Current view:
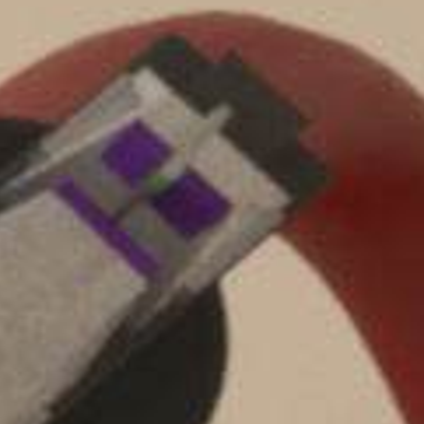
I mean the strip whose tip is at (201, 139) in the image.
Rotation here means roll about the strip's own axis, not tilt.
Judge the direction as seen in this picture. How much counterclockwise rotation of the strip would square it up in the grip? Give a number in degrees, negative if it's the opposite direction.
-8.6
